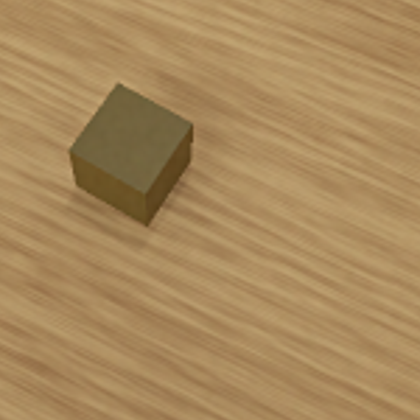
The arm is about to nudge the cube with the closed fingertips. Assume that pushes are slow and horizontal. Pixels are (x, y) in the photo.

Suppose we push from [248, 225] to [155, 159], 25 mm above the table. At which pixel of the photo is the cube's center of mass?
[132, 155]

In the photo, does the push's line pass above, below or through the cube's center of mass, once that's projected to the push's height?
Through it

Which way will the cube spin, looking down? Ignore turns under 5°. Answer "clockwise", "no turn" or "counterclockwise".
no turn
